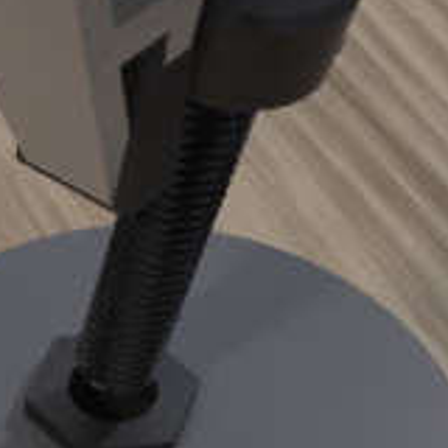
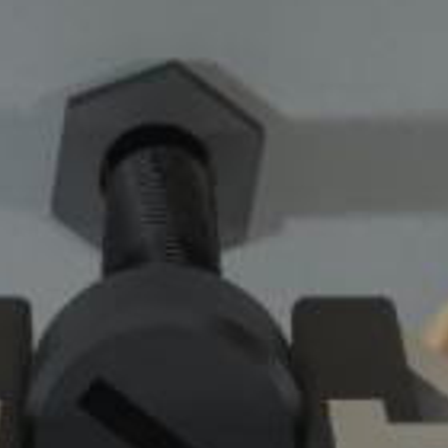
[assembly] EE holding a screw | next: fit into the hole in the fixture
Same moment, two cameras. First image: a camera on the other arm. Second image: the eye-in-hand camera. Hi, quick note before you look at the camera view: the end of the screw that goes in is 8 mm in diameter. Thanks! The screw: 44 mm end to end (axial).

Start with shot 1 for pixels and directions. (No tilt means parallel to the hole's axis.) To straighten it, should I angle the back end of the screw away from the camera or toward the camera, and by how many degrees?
Away from the camera, 3.5 degrees
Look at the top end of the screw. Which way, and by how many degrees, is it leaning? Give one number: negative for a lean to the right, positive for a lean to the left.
-5.9°
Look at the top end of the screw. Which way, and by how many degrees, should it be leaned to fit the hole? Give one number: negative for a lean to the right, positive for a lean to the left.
+5.9°
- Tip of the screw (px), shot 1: [115, 363]
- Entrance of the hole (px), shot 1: [112, 388]
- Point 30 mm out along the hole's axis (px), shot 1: [157, 130]
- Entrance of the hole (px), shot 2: [157, 177]
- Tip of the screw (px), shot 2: [160, 197]
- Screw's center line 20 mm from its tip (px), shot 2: [161, 290]
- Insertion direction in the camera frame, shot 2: [0.00, -0.28, 0.96]
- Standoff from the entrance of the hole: 3.6 mm
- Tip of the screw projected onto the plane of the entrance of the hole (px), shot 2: [160, 177]
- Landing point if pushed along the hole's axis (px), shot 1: [111, 389]
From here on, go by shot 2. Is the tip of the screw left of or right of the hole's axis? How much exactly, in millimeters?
0.2 mm right
